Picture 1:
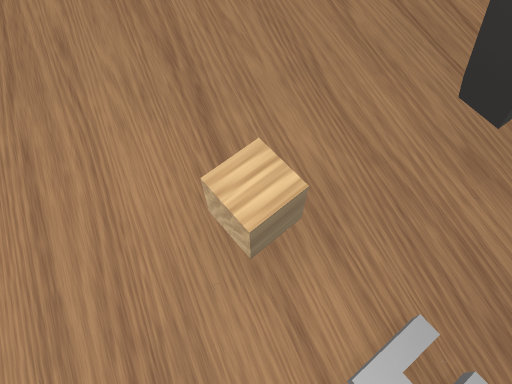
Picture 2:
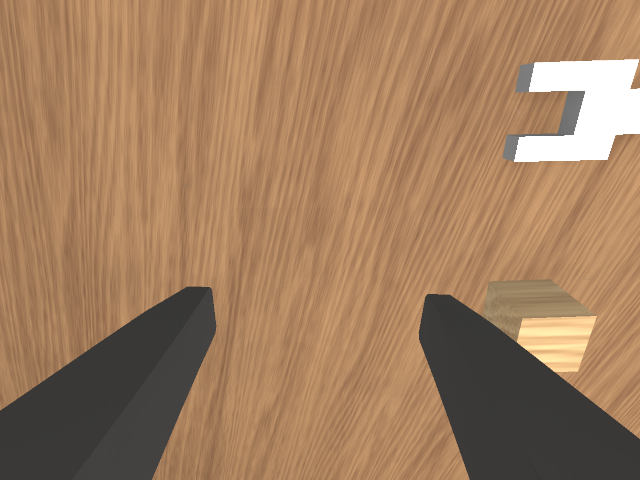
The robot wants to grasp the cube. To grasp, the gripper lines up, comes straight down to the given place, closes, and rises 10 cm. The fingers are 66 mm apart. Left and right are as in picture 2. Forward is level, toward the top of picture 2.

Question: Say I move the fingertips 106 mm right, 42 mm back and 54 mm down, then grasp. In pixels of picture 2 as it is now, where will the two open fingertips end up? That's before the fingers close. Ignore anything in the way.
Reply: [460, 316] and [588, 320]

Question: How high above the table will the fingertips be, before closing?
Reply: 11 mm

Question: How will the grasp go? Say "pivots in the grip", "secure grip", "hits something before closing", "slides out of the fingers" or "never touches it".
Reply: secure grip
